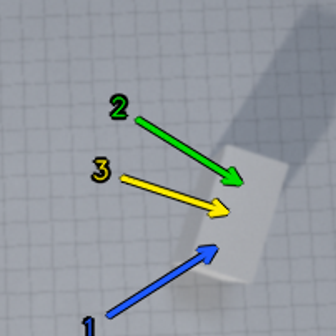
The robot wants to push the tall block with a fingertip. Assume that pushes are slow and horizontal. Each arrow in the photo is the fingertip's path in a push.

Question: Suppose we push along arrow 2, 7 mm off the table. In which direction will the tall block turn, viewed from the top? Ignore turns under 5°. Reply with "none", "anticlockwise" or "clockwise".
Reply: clockwise
